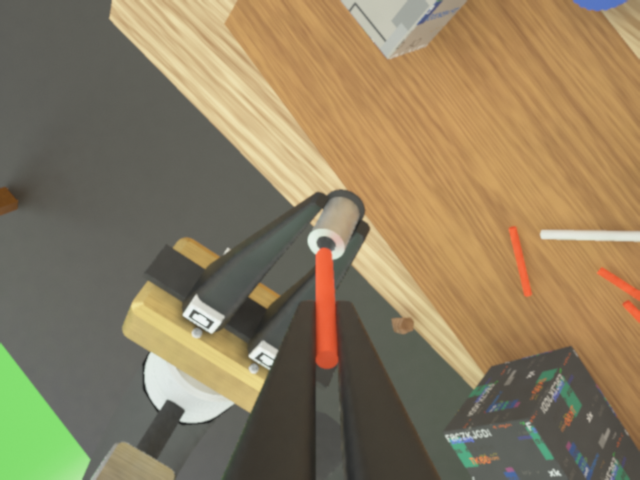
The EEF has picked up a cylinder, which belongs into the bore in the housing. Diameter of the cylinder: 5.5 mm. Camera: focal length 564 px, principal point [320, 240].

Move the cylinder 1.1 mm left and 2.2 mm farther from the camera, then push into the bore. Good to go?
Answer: Not yet. That move goes the wrong way. Tilt the cylinder's back end 12 deg left and 18 deg farther from the camera, pivoting on its tip. Shift the cylinder 1.1 mm left and 2.2 mm closer to the camera. Then push it straight in.
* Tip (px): [324, 255]
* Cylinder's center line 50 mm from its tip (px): [326, 344]
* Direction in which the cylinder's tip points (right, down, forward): [-0.01, -0.44, 0.90]
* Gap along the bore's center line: 3.0 mm
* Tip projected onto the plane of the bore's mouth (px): [326, 250]
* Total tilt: 22 deg
